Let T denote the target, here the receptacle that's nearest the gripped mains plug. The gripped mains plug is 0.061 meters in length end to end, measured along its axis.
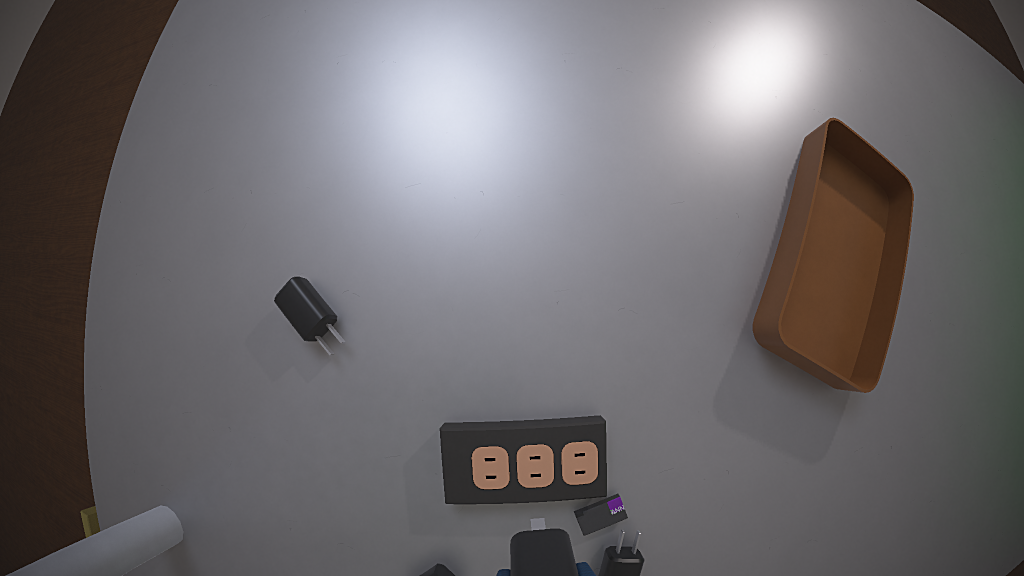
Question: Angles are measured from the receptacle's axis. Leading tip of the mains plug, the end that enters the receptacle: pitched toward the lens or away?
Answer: Toward the lens

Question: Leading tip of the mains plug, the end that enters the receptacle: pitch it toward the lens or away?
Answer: Away

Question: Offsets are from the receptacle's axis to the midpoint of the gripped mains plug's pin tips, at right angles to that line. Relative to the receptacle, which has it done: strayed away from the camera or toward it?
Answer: away

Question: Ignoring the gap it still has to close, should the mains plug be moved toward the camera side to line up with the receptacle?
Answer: Yes

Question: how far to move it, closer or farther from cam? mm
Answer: closer, 4 mm

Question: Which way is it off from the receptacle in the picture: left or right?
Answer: Left
